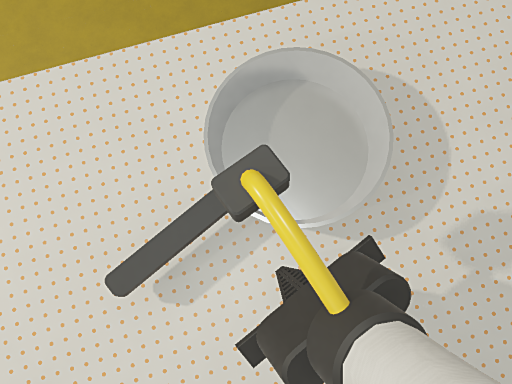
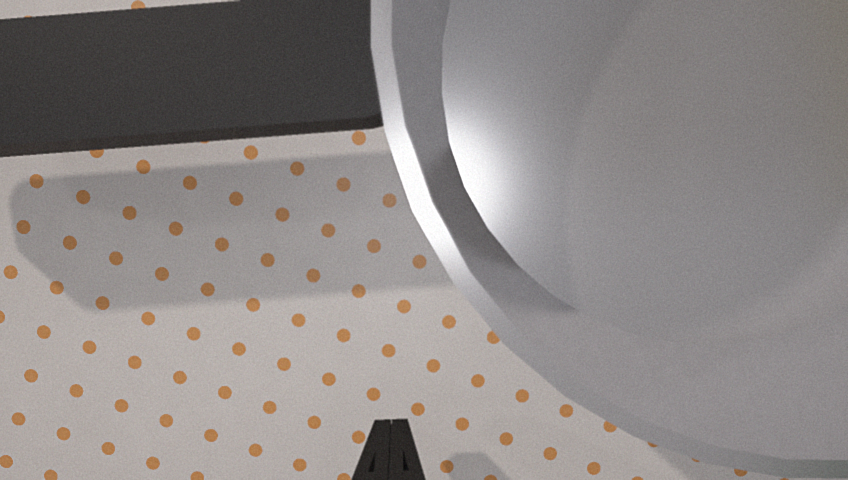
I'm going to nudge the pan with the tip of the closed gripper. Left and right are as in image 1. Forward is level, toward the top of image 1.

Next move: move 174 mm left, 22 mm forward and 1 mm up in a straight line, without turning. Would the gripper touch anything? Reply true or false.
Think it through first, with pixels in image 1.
Path of the gripper's tip: (280, 271) to (82, 245)
Height above the table: 17 mm to 18 mm
After 93 mm, a finger hits the pan at (169, 260).
Answer: true
